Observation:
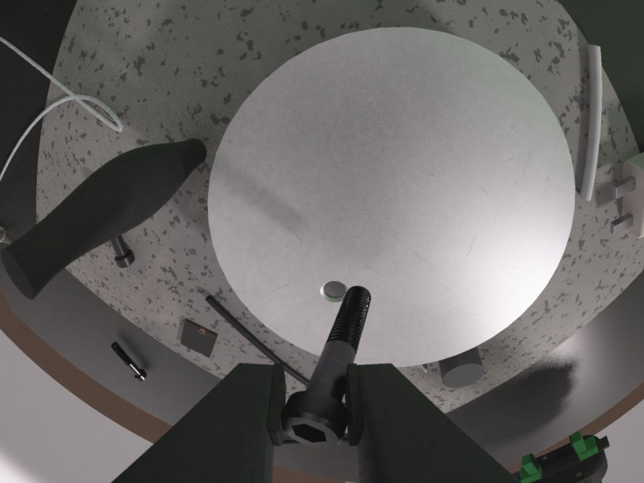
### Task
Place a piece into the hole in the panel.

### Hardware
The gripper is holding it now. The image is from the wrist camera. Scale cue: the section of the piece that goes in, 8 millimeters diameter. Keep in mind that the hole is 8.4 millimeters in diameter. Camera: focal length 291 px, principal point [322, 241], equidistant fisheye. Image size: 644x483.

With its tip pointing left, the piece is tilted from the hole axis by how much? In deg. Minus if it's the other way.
-10

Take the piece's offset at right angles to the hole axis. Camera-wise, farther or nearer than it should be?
Nearer

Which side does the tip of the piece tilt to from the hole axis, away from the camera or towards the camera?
Away

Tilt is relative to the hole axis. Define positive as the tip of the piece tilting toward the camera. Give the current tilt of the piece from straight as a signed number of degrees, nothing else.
-7
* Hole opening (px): [334, 291]
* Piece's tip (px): [358, 296]
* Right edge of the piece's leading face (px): [371, 297]
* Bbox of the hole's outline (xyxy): [322, 282, 346, 300]
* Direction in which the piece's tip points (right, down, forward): [0.28, -0.38, 0.88]
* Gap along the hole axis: 12.7 mm
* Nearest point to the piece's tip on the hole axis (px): [331, 316]
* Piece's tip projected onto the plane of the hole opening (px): [358, 271]
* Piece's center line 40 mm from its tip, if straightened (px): [354, 419]
